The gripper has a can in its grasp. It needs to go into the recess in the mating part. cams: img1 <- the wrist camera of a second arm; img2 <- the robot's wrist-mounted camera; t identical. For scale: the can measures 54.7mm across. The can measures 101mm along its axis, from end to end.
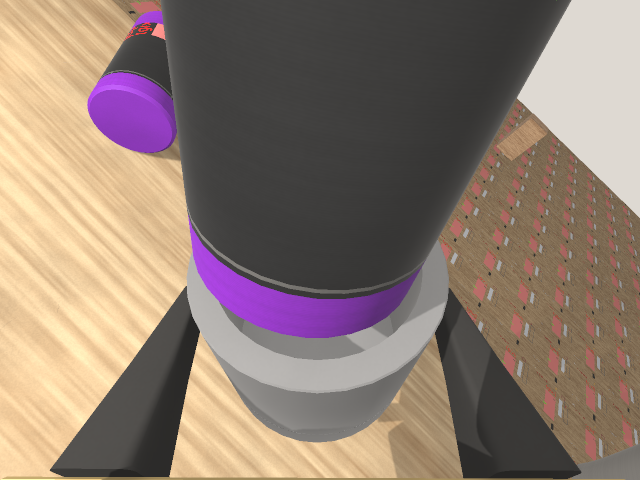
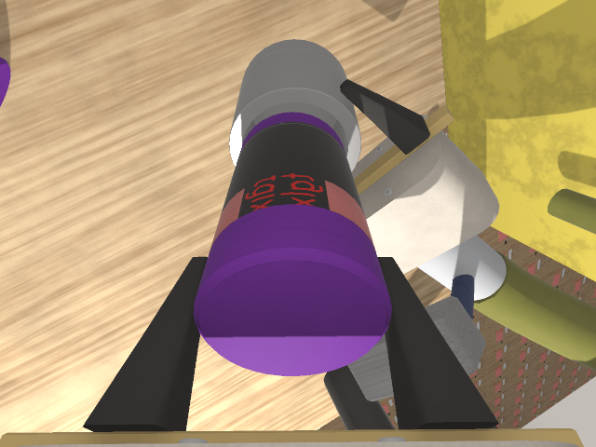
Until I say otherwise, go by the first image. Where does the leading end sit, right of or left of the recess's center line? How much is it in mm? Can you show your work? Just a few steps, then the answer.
Leading end at [306, 245], recess at [318, 257]
Gap along the axis ≈ 6.1 mm
Pushed straight in, it lands at [306, 259]
Its miss has a component of 11.2 px left
Scale that way ≈ 3.71 px/mm
Offset = 11.2 / 3.71 = 3.0 mm
Answer: 3.0 mm left
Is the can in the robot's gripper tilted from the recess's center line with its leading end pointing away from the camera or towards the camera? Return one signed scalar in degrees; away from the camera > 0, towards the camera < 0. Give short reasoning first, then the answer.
If it were straight, the can would be seen about 38° from end-on
It's seen about 45° from end-on
Its back end leans 45 - 38 = 7° away from the camera, so its leading end points towards the camera
Answer: -7
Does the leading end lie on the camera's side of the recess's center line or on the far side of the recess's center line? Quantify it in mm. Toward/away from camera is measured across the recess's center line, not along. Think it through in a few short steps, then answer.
The first image: leading end at [306, 245], recess at [318, 257]
The second image: leading end at [292, 163], recess at [295, 152]
Let g be the gap along the axis, d the offset away from the first image's camera, and s the offset to the right in the first image
s ≈ -3.0 mm
In the first image it looks 3.1 mm out along the axis: 0.58 g + 0.81 d + 0.02 s = 3.1
In the second image it looks 5.8 mm out along the axis: 0.58 g - 0.5 d - 0.65 s = 5.8
Solving: g = 6.2 mm, d = -0.5 mm
Answer: 0.5 mm to the camera's side
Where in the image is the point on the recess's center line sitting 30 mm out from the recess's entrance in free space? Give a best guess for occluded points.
[318, 171]
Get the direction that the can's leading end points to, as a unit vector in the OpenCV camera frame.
[-0.16, 0.70, 0.69]
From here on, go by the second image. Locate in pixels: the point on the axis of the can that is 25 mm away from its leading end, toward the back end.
[292, 187]
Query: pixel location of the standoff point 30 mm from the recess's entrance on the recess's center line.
[295, 190]
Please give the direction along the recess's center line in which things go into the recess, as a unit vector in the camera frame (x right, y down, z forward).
[-0.01, -0.74, 0.67]
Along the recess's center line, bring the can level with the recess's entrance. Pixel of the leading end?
[292, 156]
